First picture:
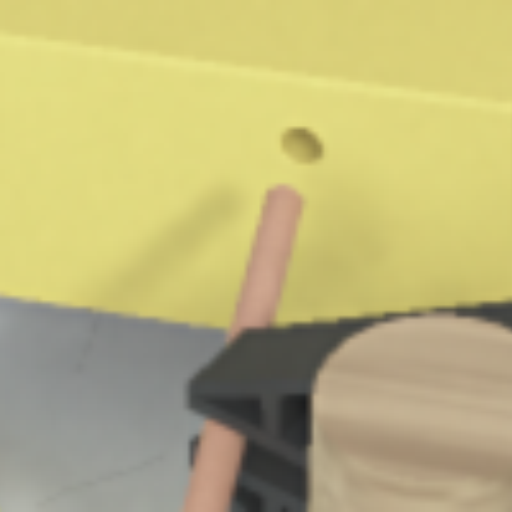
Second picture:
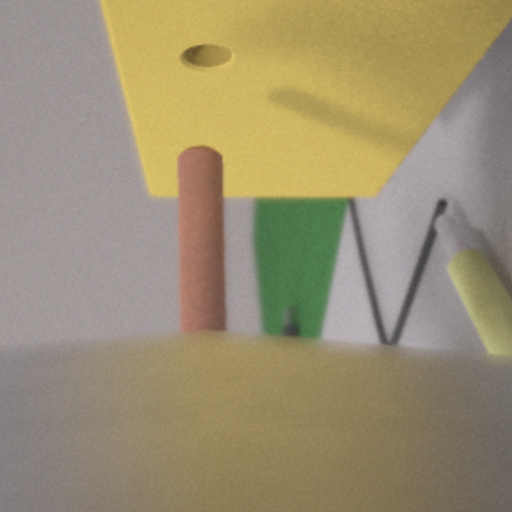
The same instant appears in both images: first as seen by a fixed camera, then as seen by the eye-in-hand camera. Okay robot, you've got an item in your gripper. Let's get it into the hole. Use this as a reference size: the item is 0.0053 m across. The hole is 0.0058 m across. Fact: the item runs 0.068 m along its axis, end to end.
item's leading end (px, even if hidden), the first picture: [285, 197]
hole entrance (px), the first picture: [301, 147]
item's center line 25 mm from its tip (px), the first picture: [252, 323]
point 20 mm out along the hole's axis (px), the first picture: [264, 240]
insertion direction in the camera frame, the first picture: [0.24, -0.43, 0.87]
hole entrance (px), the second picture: [207, 58]
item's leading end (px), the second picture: [200, 153]
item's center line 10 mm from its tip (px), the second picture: [201, 235]
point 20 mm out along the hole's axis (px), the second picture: [207, 223]
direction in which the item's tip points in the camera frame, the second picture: [-0.02, -0.99, 0.16]
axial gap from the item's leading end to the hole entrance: 11.9 mm
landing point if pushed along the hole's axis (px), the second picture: [200, 55]
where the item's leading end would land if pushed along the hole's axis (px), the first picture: [306, 143]

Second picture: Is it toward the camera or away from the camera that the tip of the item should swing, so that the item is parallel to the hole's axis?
toward

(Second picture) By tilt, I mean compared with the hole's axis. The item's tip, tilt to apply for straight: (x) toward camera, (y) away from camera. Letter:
x

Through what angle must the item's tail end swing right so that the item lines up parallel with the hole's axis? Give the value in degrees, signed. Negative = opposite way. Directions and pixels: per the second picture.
-1

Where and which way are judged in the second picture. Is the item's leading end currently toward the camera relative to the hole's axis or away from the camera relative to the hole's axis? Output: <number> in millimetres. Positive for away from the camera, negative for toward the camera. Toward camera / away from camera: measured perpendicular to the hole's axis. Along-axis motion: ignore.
-0.8
